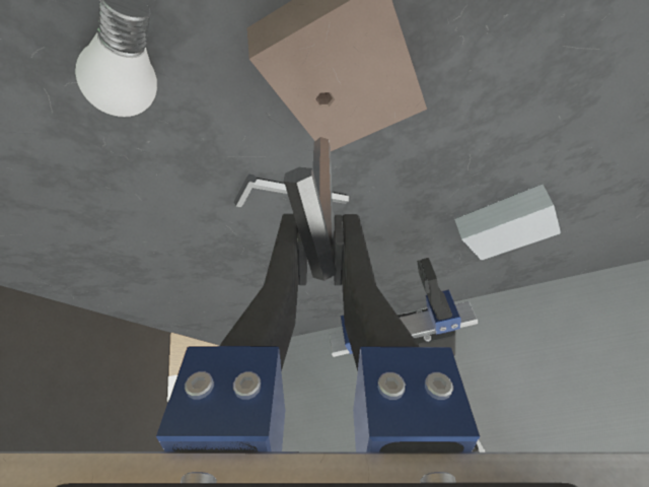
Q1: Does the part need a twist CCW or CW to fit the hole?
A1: It needs a 17° twist CCW.
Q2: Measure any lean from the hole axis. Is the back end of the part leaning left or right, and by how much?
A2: Left, 4°
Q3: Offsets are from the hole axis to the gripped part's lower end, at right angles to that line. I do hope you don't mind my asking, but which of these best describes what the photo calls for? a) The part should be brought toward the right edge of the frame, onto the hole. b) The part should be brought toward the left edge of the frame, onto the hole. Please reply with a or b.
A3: a
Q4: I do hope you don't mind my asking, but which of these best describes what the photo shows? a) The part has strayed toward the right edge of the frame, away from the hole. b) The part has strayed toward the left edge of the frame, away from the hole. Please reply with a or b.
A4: b
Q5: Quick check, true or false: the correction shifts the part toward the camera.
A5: False
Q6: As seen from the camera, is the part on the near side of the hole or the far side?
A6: near
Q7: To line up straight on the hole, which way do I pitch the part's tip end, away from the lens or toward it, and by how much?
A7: Toward the lens, 26°
